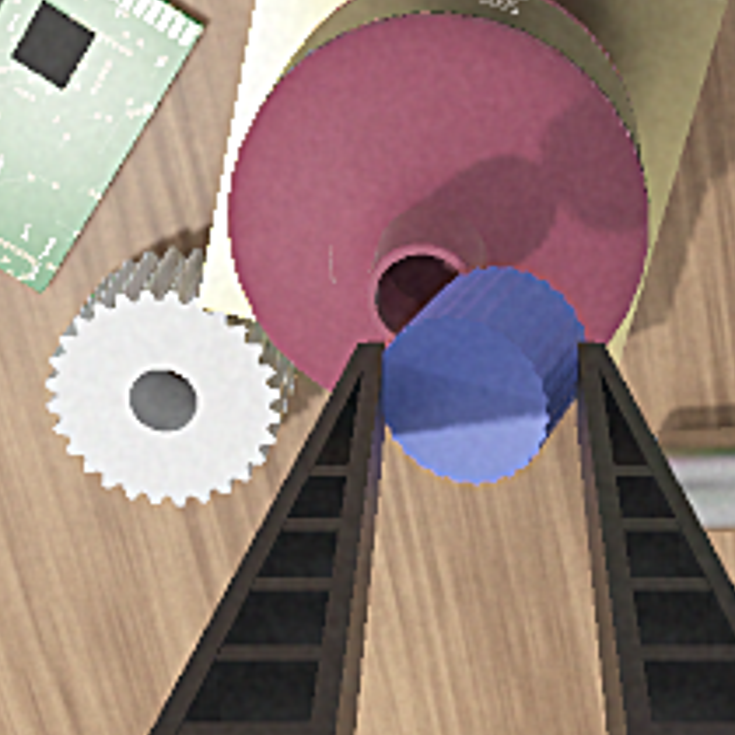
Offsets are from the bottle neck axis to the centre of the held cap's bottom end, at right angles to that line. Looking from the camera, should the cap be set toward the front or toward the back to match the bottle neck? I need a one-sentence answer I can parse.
It should be set toward the back.
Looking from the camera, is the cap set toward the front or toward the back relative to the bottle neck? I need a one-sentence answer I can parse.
It is set toward the front.
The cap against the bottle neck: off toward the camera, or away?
toward the camera
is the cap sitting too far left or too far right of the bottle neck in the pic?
too far right
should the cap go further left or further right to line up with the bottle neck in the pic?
further left
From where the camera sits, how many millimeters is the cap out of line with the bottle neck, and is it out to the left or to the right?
9.5 mm, to the right
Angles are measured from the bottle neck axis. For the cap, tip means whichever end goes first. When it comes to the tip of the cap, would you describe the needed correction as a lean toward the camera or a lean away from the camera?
Away
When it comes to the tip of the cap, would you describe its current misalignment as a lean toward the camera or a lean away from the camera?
Toward
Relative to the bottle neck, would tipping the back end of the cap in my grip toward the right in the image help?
Yes
